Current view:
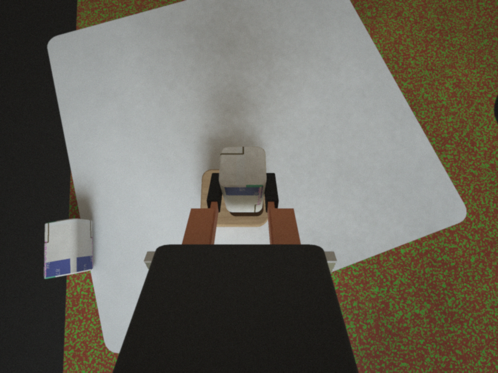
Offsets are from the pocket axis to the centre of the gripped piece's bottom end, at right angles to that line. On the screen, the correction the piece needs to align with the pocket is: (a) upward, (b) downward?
(a) upward
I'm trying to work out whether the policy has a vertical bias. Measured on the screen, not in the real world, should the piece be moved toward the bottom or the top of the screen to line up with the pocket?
Top
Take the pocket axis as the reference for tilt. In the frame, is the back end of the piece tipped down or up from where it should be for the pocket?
up
